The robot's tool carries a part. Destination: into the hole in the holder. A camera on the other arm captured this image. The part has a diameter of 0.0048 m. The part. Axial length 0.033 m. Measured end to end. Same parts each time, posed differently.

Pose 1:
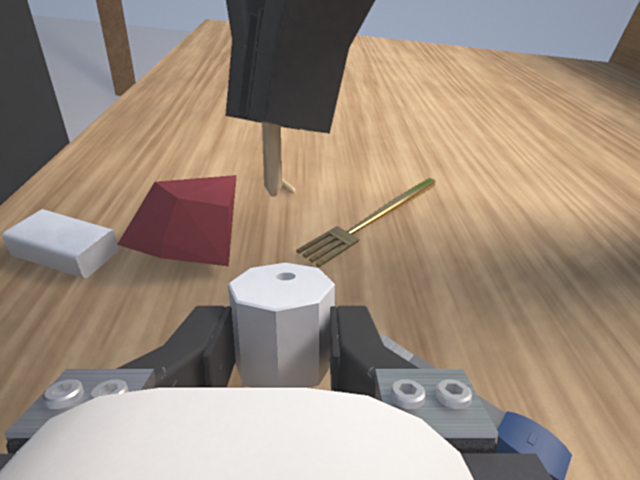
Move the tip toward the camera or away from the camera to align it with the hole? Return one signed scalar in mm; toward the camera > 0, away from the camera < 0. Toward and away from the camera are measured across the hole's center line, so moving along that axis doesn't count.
-1.0

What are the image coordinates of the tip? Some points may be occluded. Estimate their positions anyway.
[273, 196]

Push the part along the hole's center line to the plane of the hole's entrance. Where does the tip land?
[276, 278]

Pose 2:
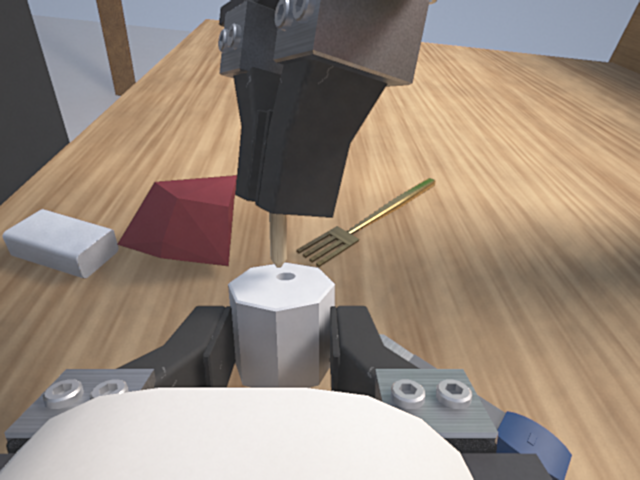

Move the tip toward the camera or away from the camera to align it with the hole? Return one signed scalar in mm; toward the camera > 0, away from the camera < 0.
+0.7

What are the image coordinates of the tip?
[278, 267]

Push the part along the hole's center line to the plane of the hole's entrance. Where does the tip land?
[279, 275]

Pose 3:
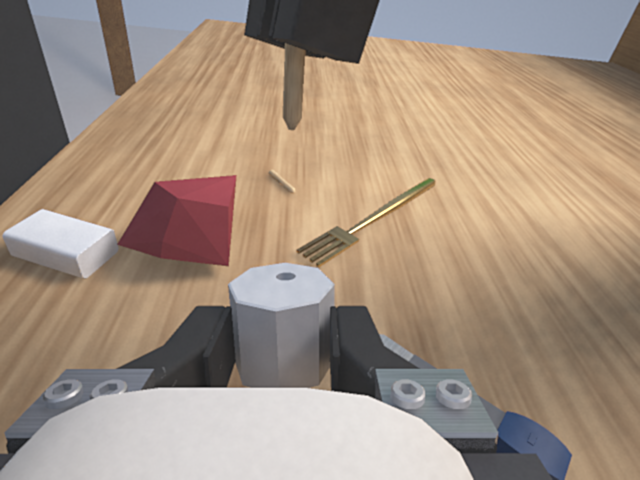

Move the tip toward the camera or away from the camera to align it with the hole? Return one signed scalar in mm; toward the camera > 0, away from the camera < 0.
-2.0

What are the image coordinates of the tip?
[291, 129]

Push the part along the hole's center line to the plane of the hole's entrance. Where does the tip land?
[295, 279]

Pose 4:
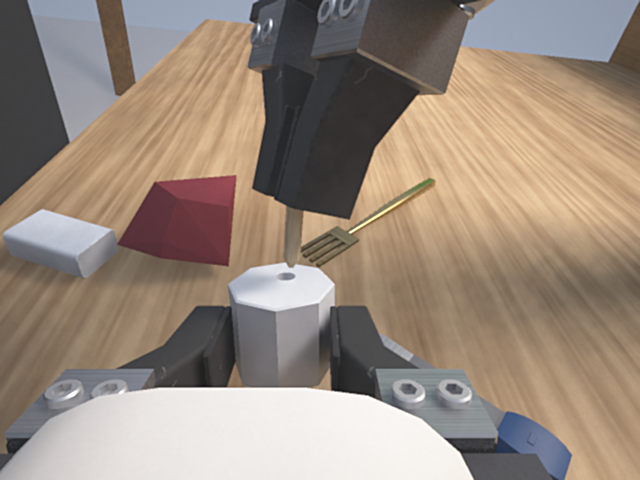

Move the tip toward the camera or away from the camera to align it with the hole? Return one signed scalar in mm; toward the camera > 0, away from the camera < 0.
-1.7

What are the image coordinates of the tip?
[290, 267]

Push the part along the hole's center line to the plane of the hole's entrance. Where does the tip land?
[291, 278]

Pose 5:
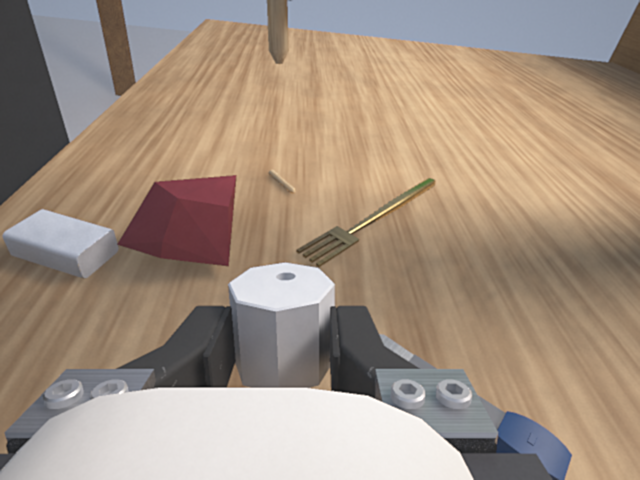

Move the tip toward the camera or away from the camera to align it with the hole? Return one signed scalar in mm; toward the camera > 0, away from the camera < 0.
0.0

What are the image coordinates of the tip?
[279, 63]

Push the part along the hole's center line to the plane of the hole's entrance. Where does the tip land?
[285, 276]
